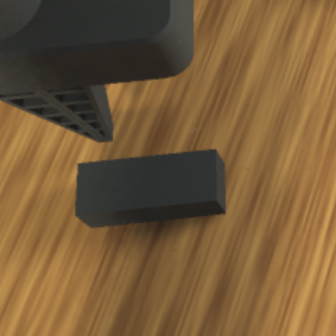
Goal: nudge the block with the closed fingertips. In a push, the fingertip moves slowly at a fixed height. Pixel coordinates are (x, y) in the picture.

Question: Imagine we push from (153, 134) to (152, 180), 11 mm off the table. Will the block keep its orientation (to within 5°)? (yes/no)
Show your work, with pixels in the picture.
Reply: In the picture, it goes mostly down.
The center of mass is at (152, 188).
The push's line passes through the center of mass.
Pushing down, through the center of mass, slides it with almost no turn.
Answer: yes
